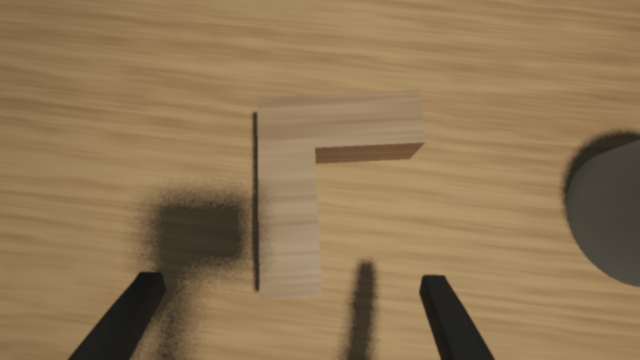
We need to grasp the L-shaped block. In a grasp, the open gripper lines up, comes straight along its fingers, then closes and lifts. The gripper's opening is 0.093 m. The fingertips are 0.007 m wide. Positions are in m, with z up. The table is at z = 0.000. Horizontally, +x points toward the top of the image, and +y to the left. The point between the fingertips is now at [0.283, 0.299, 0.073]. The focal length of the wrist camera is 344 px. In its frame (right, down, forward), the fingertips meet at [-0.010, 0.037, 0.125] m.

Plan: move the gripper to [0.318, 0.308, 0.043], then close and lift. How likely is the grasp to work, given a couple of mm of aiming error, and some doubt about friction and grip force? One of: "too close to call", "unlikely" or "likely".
unlikely
